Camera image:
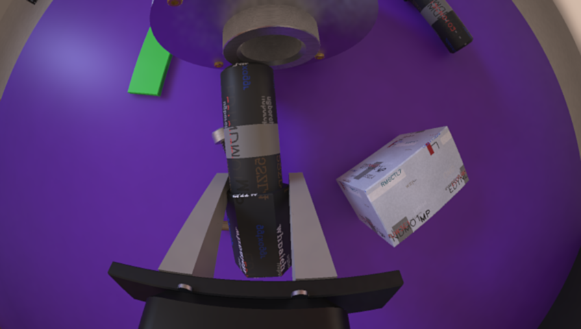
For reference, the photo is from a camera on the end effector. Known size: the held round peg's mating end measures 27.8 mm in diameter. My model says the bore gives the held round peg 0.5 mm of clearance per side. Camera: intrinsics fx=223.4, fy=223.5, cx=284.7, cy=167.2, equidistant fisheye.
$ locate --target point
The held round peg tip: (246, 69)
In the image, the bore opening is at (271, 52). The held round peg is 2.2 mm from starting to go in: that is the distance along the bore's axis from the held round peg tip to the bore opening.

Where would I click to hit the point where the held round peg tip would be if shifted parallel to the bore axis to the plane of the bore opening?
(246, 65)
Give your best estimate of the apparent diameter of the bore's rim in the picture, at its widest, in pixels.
61 px
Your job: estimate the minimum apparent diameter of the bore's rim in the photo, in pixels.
27 px
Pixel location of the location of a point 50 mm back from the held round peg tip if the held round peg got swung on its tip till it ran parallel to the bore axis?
(252, 165)
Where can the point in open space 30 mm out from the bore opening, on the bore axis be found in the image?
(275, 113)
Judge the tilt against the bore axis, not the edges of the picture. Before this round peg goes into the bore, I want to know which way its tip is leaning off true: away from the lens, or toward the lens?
Toward the lens
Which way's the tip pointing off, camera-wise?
Toward the camera.
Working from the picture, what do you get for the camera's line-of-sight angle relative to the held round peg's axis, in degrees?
72.0 degrees
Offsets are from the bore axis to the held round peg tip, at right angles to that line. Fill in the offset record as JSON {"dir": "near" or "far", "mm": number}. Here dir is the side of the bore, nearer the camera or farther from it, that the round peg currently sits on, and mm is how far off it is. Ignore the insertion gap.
{"dir": "far", "mm": 14}
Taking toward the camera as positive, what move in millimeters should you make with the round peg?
14 mm
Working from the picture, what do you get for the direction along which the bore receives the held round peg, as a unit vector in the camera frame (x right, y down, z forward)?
[-0.08, -1.00, -0.04]
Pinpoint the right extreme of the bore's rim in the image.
(301, 51)
